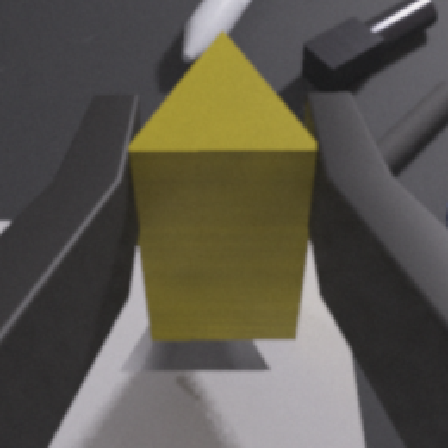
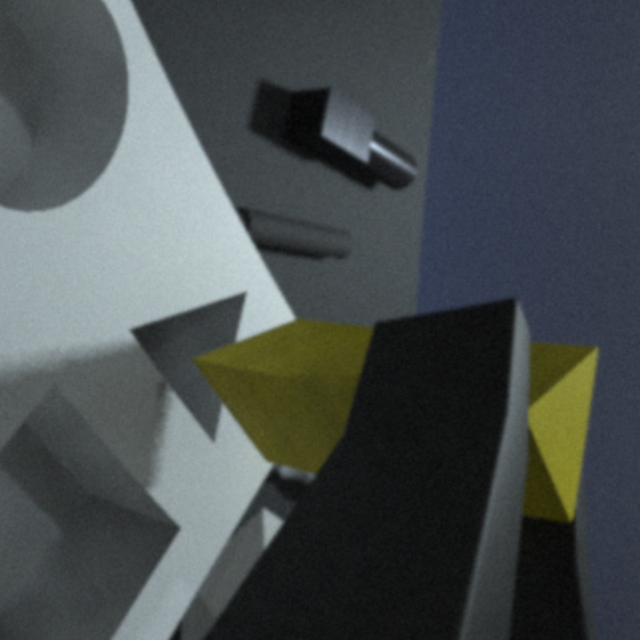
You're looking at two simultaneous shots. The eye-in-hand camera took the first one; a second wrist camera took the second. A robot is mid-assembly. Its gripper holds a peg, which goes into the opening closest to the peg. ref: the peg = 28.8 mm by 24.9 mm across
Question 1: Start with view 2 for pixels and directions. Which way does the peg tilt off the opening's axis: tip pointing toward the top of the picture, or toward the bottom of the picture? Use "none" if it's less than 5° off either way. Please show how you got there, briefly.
Tip at [253, 380]
50 mm back along its center line: [498, 420]
If it were straight, that would be at [499, 413]
The difference has a component of 7.5 px toward the bottom of the picture
At about 6.44 px/mm, that's 7.5 / 6.44 = 1.2 mm
Its back end leans asin(1.2 / 50) = 1° that way, so its tip points toward the top of the picture
Final answer: none

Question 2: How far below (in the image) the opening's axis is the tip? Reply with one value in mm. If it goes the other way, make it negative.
+2.9

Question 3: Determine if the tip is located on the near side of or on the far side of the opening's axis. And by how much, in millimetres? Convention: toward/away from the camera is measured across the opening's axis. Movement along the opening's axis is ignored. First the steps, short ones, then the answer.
View 2: tip at [253, 380], opening at [199, 355]
View 1: tip at [223, 298], opening at [195, 326]
Let g be the gap along the axis, d the offset away from view 2's camera, and s the offset downward in view 2
s ≈ 2.9 mm
In view 2 it looks 10.7 mm out along the axis: 0.7 g + 0.72 d - 0.01 s = 10.7
In view 1 it looks 6.0 mm across the axis (right is positive): 0.85 d + 0.53 s = 6.0
Solving: g = 9.9 mm, d = 5.3 mm
Final answer: far side, 5.3 mm

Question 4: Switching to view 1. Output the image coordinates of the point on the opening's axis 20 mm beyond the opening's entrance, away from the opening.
[192, 276]

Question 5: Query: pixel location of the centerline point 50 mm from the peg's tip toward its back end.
[223, 150]

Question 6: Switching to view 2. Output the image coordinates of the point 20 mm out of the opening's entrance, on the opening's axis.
[278, 368]

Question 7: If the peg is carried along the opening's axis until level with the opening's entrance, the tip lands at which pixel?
[216, 374]

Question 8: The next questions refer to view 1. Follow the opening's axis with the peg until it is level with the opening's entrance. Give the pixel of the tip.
[223, 322]

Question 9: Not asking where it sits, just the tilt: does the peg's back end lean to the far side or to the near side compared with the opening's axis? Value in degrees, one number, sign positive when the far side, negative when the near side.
-1

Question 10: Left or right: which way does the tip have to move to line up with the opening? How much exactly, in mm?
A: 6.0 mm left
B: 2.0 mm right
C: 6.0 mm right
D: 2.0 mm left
A
